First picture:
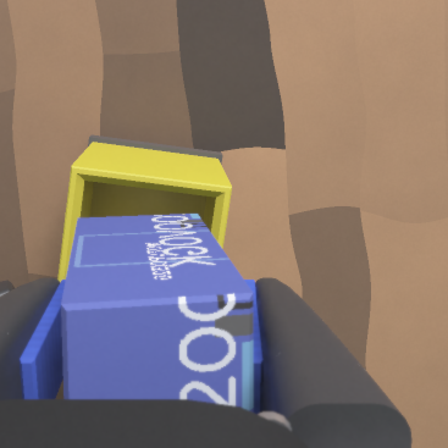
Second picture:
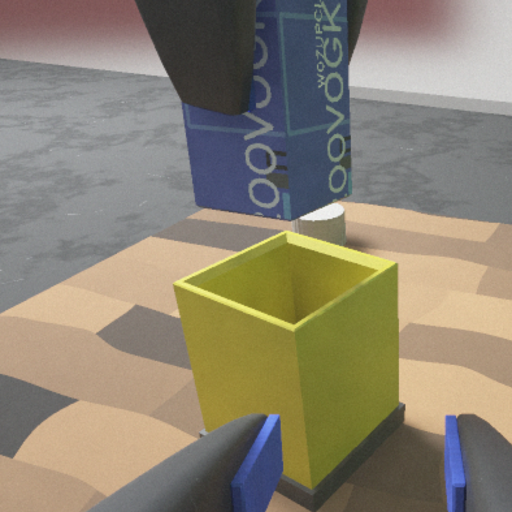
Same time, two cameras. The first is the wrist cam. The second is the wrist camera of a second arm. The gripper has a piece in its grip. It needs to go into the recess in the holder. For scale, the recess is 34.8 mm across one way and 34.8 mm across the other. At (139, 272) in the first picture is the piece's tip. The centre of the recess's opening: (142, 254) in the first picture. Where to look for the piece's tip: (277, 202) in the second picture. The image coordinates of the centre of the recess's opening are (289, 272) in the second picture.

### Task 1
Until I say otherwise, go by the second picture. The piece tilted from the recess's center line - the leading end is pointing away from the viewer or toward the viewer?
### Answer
toward
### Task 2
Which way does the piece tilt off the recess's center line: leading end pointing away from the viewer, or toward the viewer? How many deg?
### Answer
5° toward
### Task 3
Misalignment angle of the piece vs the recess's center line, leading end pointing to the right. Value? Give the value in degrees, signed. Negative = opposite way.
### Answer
-2
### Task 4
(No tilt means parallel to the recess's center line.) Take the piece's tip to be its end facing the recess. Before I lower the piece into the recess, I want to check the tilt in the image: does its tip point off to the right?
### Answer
No
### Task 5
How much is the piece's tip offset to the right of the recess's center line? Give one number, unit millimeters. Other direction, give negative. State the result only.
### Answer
-1.0
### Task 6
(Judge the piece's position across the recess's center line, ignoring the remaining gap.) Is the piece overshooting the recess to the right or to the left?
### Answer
left
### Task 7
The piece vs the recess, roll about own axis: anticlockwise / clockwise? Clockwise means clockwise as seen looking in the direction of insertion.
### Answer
anticlockwise
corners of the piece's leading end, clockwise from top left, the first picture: (81, 220), (193, 216), (194, 322), (84, 330)
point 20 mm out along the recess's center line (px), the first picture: (138, 279)
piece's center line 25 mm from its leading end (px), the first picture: (145, 307)
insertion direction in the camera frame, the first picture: [-0.08, -0.14, 0.99]
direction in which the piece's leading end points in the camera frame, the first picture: [-0.17, -0.10, 0.98]
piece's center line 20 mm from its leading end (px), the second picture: (270, 119)
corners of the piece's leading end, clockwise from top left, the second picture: (200, 207), (267, 186), (348, 196), (290, 221)
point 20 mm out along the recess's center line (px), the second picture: (281, 200)
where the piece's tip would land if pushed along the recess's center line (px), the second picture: (285, 270)
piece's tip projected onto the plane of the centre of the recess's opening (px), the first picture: (142, 249)
